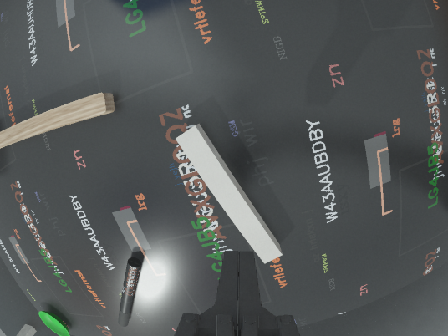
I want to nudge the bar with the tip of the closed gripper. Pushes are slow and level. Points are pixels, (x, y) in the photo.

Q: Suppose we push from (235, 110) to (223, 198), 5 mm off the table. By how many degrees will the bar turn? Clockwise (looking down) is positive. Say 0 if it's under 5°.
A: -26
